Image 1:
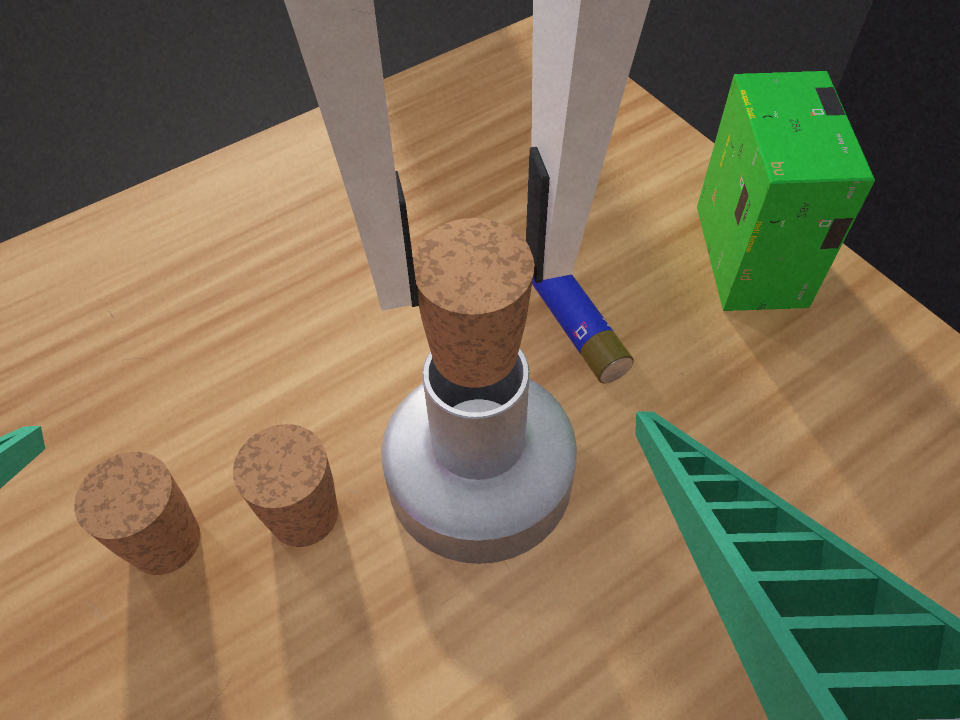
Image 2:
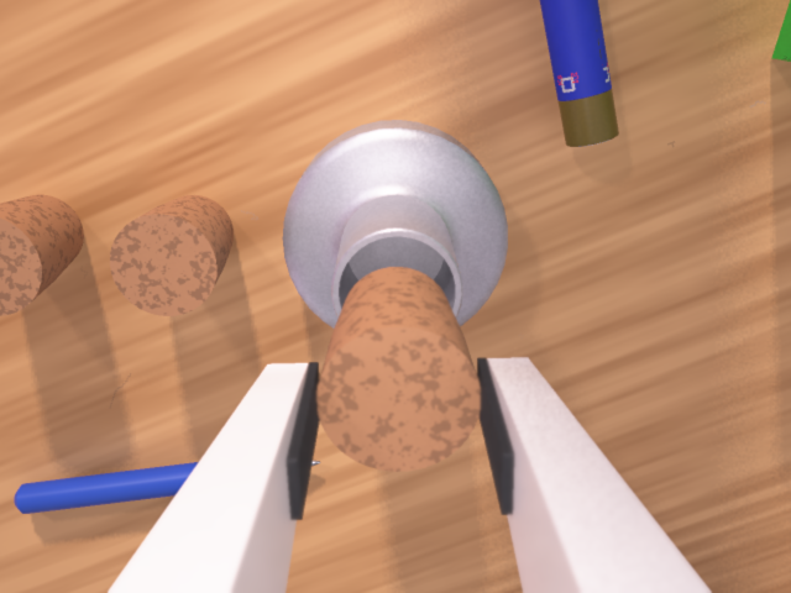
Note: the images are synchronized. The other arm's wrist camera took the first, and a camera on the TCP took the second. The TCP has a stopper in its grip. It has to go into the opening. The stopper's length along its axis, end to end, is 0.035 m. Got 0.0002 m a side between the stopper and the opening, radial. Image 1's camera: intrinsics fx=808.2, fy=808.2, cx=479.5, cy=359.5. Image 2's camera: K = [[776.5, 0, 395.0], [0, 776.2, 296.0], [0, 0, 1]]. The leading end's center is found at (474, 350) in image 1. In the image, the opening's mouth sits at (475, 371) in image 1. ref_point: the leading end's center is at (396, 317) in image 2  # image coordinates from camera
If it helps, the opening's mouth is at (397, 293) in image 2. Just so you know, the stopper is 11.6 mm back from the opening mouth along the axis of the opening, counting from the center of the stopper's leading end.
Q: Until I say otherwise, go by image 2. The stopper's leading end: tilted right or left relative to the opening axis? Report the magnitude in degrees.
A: 0°
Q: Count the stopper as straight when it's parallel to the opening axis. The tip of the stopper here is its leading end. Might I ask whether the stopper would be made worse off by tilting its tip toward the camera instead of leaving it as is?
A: Yes
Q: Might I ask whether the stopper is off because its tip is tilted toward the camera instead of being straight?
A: Yes
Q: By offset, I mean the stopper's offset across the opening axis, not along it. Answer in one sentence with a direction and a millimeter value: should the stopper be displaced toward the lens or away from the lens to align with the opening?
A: It should be displaced 1.2 mm toward the lens.
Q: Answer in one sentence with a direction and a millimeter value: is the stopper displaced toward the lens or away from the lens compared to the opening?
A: It is displaced 1.2 mm away from the lens.
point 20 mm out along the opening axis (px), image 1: (474, 326)
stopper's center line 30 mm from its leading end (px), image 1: (473, 277)
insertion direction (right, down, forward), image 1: [0.02, 0.57, 0.82]
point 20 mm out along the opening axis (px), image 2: (398, 326)
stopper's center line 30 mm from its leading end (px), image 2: (398, 388)
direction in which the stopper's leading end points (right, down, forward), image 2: [-0.01, -0.37, 0.93]
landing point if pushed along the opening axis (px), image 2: (395, 298)
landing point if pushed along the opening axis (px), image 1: (475, 375)
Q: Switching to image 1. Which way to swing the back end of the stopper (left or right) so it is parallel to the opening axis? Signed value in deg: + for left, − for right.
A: 1
